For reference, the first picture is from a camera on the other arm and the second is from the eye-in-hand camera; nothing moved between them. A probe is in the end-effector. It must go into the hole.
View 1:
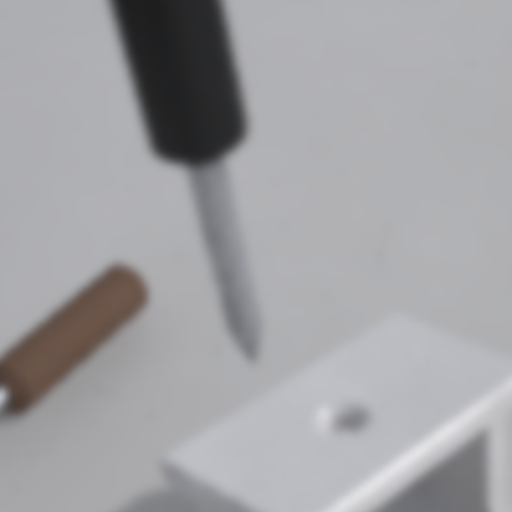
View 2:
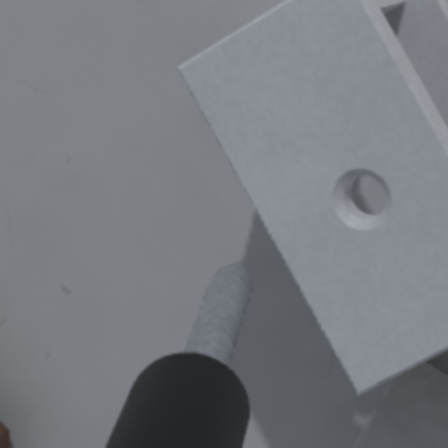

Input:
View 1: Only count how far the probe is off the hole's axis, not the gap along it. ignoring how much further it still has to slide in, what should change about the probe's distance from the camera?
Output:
make it closer
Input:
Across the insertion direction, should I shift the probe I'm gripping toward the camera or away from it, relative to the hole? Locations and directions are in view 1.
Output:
I should shift it toward the camera.
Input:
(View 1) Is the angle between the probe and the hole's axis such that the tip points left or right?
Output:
right
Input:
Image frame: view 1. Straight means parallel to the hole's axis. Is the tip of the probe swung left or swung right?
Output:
It's swung right.
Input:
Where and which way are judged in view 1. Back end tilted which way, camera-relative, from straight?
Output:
Toward the camera.
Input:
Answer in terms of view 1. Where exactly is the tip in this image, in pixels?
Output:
[254, 362]
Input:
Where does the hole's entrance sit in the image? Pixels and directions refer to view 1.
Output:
[342, 419]
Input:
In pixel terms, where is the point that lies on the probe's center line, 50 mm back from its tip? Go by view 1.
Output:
[174, 34]
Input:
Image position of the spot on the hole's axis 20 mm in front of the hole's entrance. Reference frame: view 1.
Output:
[326, 271]
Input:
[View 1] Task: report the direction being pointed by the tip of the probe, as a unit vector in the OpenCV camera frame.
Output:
[0.16, 0.59, 0.79]
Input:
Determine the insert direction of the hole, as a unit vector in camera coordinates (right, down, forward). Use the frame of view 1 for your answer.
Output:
[0.13, 0.80, 0.59]
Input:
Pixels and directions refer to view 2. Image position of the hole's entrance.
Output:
[361, 199]
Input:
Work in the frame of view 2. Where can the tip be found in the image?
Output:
[239, 263]
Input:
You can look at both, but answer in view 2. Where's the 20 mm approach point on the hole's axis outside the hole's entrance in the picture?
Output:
[296, 241]
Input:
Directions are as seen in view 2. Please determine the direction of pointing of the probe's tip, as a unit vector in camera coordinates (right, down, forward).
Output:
[0.00, -0.18, 0.98]
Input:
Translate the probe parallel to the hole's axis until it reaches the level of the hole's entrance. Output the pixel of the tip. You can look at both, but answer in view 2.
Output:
[245, 259]
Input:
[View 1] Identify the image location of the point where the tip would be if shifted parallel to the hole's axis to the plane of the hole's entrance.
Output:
[255, 374]
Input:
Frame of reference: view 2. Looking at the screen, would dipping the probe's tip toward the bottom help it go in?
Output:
Yes
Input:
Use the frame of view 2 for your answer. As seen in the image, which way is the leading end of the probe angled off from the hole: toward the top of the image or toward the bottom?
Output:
top
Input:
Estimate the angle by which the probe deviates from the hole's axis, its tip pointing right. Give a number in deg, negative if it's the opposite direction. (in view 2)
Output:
-16
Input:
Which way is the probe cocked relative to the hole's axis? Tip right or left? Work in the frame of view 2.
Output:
left
